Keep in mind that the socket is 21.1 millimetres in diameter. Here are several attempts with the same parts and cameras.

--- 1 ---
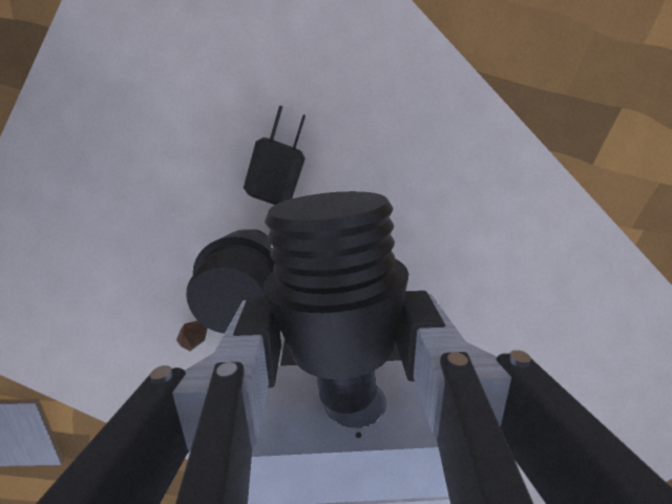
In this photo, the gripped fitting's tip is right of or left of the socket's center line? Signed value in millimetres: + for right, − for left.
-2.5

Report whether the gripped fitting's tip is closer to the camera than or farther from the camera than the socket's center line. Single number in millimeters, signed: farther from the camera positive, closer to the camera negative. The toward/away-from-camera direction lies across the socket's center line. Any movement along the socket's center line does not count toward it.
+0.4

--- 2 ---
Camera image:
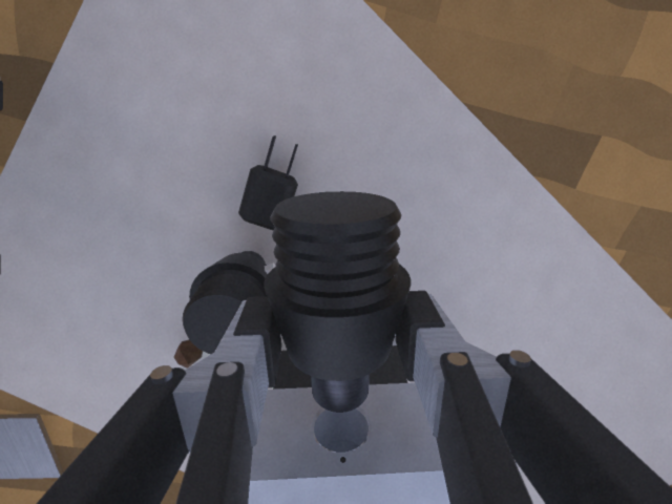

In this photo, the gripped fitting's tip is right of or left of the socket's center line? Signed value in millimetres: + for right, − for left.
0.0

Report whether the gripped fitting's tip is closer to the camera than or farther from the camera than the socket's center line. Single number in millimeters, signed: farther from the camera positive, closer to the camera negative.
0.0

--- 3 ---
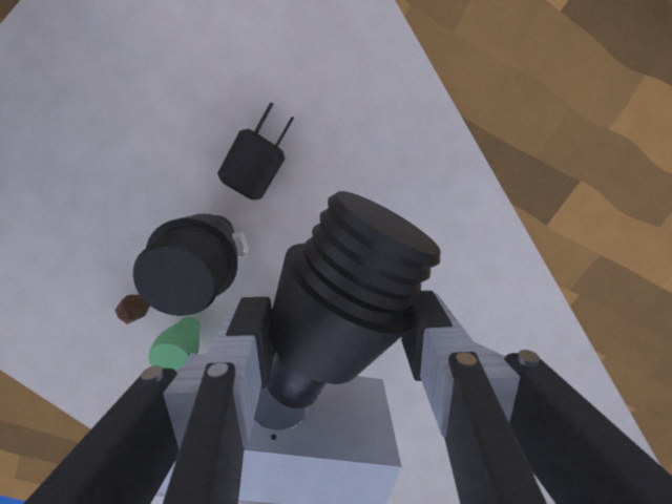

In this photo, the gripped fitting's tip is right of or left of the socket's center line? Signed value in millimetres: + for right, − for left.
+3.0

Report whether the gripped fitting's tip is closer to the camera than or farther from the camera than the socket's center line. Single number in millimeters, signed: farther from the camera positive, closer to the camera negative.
-0.2

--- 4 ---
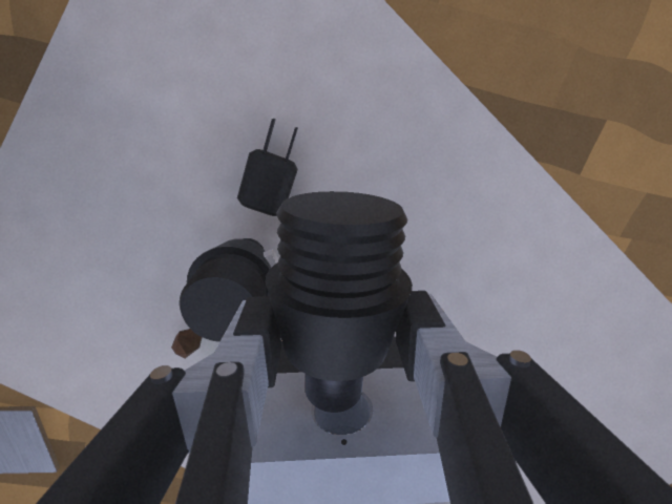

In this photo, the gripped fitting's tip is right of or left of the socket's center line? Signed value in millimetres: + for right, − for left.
-3.0

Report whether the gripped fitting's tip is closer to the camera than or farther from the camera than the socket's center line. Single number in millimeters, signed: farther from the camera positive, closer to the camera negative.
+0.6

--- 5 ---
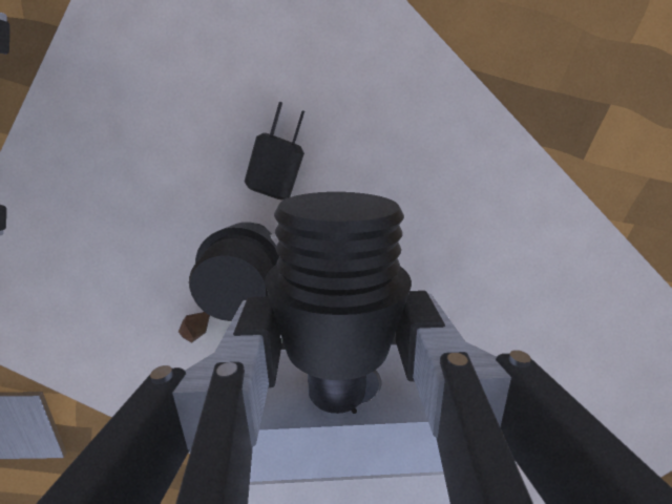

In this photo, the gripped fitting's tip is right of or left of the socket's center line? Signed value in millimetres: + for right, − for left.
-5.5

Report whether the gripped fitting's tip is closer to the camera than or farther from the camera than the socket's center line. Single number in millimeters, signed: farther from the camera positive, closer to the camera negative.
-5.9

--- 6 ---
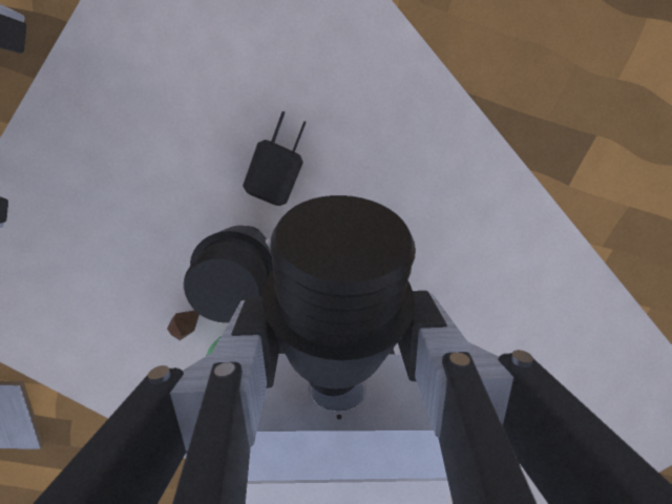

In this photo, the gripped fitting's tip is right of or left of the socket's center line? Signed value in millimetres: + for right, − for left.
-2.2

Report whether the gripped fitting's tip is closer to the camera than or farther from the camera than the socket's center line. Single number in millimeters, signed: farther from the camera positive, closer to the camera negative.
+0.8

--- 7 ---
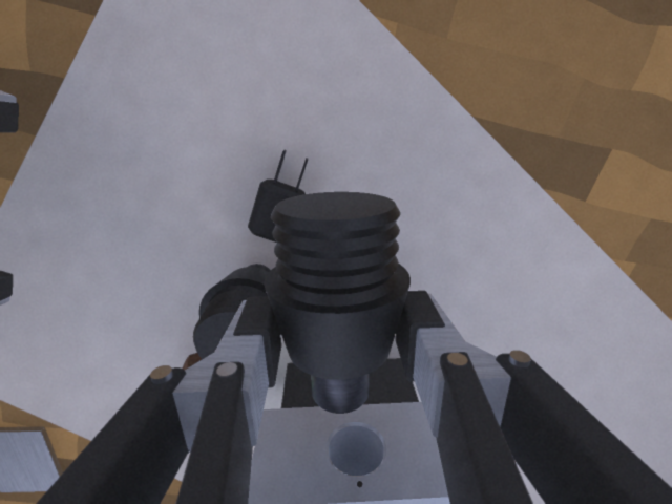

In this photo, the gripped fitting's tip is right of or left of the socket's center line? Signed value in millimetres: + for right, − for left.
-5.5

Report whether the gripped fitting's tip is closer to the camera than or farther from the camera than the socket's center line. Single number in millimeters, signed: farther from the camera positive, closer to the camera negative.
+3.4

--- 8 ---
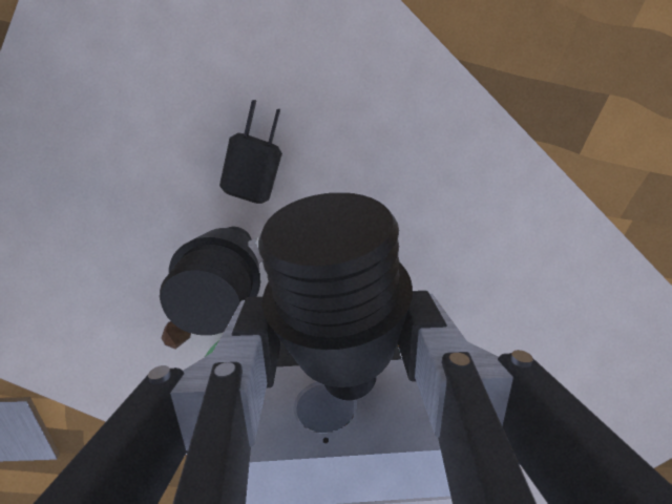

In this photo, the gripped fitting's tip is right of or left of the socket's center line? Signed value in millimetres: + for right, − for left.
+9.7

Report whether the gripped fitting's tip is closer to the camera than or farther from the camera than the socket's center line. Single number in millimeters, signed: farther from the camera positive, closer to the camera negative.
+9.6
